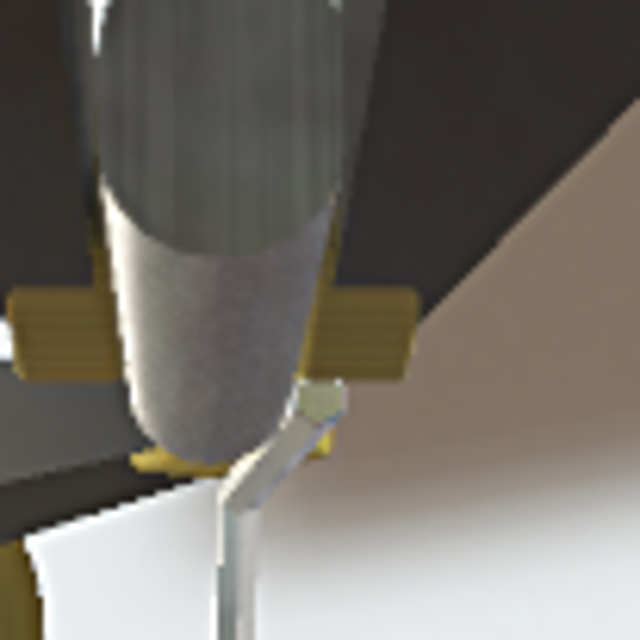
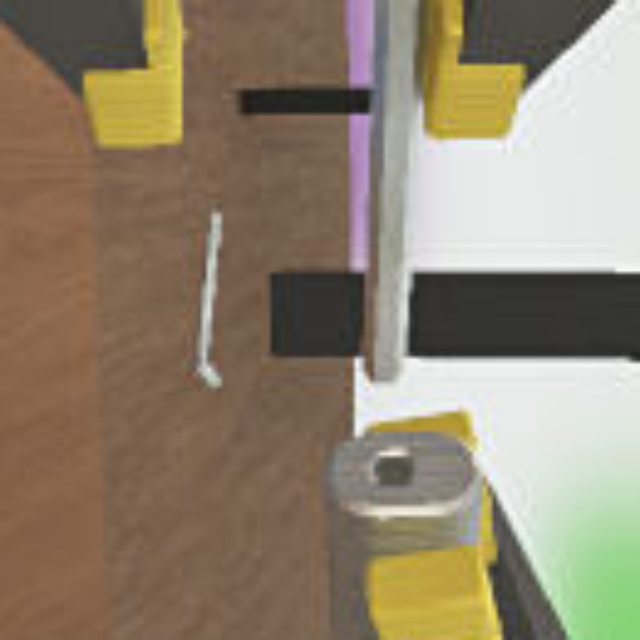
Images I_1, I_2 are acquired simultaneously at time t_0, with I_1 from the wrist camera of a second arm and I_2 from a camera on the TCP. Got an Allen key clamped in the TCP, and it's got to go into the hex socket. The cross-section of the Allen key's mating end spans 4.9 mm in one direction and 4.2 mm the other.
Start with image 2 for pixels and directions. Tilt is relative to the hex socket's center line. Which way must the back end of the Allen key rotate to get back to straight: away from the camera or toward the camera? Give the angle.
Away from the camera, 5.1°

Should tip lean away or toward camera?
toward

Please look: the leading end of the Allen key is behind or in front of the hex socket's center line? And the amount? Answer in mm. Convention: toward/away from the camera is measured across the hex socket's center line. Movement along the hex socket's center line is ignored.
Behind, 9 mm

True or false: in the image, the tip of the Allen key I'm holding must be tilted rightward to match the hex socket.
True

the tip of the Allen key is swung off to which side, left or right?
left

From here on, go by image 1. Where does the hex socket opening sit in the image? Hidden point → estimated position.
(211, 369)

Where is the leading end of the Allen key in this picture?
(319, 398)

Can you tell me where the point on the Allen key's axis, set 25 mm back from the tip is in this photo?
(278, 448)

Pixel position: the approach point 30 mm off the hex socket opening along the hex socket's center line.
(208, 446)

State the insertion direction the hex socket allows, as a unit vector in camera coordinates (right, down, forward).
[0.00, -0.11, -0.99]

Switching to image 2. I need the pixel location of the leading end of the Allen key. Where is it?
(383, 371)

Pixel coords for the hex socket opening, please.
(393, 468)

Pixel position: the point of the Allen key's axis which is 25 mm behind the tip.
(391, 213)

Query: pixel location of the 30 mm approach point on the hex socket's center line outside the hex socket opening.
(392, 266)

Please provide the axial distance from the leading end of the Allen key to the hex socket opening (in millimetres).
6 mm

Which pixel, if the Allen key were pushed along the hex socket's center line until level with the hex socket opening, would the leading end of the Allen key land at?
(383, 410)

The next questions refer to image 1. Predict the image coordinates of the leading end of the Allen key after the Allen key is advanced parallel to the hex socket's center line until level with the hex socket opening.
(324, 380)

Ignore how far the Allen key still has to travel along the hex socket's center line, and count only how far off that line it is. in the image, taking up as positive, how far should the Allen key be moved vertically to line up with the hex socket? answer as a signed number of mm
+1 mm

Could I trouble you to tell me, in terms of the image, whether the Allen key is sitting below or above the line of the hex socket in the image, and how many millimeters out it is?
Below, 1 mm
